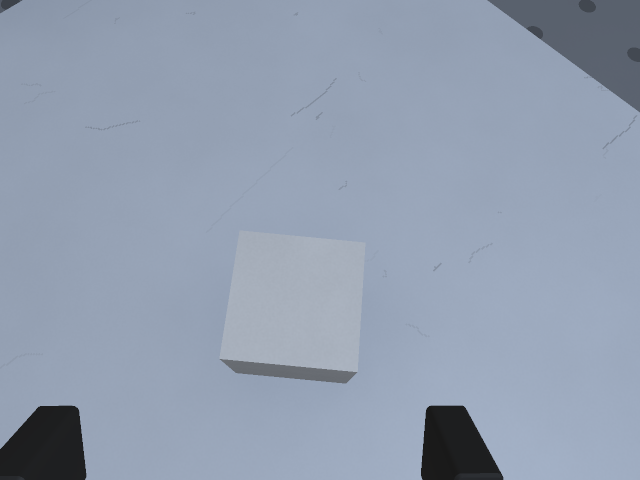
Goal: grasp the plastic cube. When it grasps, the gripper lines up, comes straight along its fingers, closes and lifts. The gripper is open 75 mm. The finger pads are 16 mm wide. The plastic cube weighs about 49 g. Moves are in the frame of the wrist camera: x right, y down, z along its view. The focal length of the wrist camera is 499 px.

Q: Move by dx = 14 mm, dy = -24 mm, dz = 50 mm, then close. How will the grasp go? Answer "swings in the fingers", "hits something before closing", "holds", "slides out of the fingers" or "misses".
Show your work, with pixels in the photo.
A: Open fingertips: [202, 302] and [434, 304]
Their height above the table: 20 mm
Way in: clear.
The fingers overlap it by 27 mm from their tips.
Width at the pads: 37 mm
Once gripped, the pads press on it head-on.
Weight: about 49 g
Center of mass: [296, 312]
The pads can hold that.
Answer: holds

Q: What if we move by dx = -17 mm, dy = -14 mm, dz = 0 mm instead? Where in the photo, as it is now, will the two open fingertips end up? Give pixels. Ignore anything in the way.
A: [5, 380] and [346, 380]

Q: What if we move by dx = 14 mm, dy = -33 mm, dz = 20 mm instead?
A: [174, 285] and [459, 287]

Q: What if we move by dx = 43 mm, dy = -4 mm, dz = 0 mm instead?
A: [278, 425] and [613, 424]

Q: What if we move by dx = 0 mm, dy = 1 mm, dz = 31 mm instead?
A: [135, 403] and [400, 403]

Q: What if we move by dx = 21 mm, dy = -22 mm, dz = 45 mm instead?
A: [220, 311] and [460, 312]
